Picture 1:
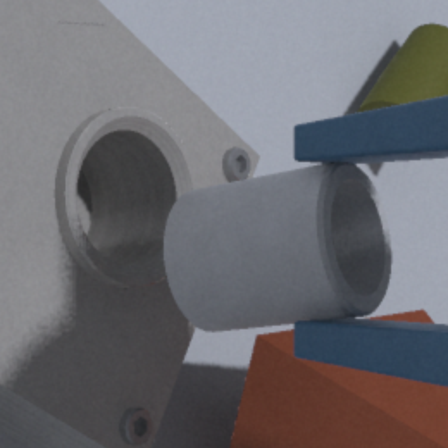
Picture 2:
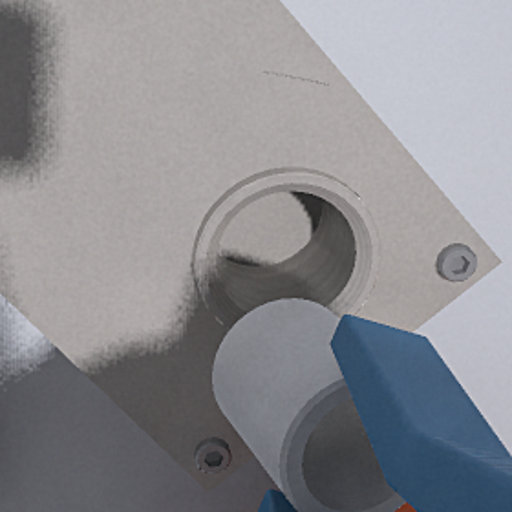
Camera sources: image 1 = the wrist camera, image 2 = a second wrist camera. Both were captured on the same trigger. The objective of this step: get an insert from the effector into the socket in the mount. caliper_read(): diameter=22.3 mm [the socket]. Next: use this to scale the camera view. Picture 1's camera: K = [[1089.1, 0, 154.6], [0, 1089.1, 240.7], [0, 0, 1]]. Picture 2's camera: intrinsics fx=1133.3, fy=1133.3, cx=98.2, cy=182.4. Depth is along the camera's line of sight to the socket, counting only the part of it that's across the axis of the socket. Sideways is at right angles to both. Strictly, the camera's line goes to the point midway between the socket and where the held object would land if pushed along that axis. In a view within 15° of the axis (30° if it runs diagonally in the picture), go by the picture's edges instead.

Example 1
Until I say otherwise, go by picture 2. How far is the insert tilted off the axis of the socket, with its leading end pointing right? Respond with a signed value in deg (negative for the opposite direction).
-11
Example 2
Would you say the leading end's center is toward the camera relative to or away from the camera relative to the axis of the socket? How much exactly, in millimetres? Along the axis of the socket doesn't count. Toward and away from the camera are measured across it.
7.2 mm away
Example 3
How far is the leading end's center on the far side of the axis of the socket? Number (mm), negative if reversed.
7.2
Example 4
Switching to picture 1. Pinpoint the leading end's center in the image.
(206, 260)
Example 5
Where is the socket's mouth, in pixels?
(137, 197)
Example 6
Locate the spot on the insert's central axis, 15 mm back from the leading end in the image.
(292, 247)
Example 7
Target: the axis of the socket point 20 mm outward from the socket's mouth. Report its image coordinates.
(228, 189)
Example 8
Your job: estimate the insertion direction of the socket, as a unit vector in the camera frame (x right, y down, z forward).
[-0.69, 0.03, 0.72]
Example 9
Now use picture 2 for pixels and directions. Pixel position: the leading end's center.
(282, 368)
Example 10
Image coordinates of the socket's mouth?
(289, 262)
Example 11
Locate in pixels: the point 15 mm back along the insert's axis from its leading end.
(326, 415)
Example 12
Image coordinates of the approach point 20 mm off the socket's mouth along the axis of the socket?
(319, 319)
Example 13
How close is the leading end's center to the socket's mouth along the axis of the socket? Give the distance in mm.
15.7 mm
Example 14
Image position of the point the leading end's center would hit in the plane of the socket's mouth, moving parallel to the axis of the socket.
(262, 320)
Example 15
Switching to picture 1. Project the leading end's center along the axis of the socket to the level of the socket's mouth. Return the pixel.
(135, 262)
